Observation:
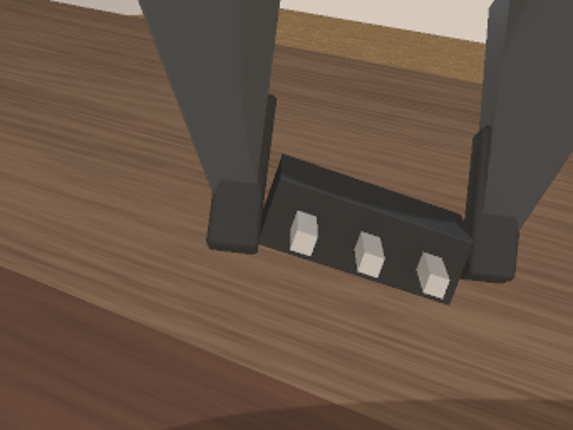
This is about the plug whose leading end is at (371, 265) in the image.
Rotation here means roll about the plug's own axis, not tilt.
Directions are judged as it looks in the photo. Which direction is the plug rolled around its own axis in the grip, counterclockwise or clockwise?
clockwise
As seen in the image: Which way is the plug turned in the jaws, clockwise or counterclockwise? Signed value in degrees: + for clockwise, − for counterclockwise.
11.6
